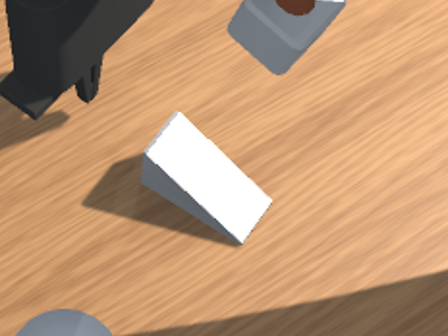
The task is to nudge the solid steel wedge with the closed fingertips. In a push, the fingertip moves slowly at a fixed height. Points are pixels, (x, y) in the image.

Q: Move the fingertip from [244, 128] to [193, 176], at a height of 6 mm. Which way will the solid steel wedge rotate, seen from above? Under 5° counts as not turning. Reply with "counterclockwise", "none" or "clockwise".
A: none
